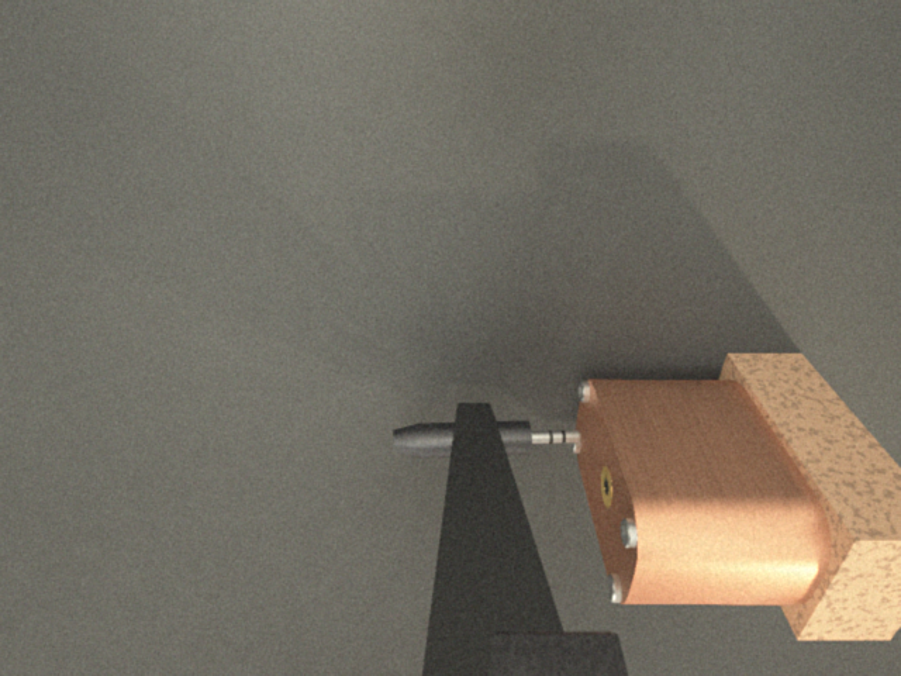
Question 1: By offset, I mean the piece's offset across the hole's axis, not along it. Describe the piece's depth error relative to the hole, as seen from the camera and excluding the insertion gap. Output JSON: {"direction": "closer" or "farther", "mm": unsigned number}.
{"direction": "farther", "mm": 16.3}

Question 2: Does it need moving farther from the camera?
No.

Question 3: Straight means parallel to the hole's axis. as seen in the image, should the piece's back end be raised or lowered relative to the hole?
it should be raised.

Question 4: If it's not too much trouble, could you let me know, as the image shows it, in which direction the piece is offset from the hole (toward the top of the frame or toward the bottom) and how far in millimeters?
Toward the top of the frame, 12.8 mm
